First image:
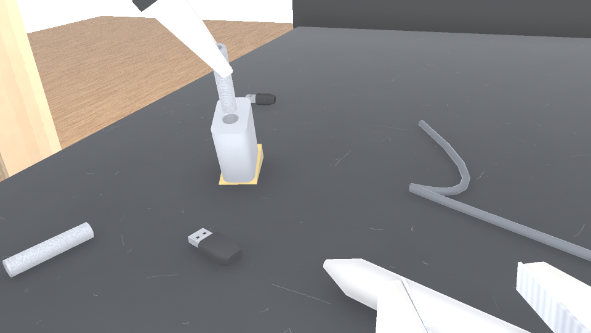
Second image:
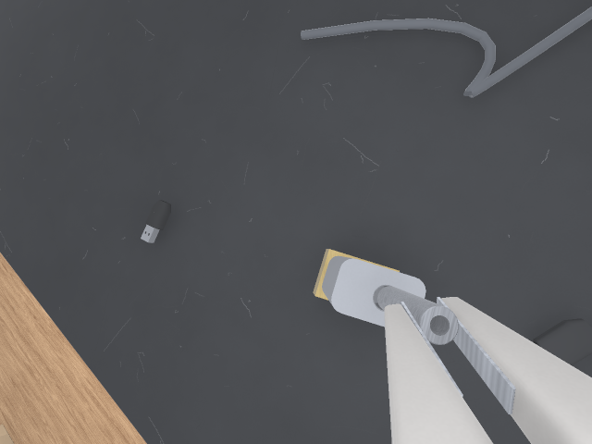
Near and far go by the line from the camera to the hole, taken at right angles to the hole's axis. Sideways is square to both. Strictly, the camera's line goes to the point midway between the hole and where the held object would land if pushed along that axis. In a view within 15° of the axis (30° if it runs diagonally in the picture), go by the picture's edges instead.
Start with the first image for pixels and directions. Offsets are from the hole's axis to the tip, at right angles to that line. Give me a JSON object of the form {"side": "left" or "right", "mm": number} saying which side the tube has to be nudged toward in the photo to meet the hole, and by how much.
{"side": "left", "mm": 1}

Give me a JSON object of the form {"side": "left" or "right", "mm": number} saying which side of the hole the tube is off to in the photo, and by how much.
{"side": "right", "mm": 1}

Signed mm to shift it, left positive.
1 mm
